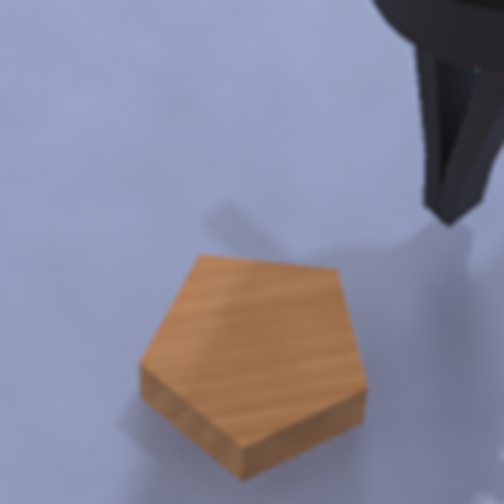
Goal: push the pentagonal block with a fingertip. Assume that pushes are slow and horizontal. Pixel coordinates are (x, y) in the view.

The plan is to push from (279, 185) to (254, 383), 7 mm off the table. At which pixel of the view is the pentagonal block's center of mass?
(256, 361)

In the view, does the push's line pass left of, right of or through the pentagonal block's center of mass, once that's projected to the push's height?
Through it

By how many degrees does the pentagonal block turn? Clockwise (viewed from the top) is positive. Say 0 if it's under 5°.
0
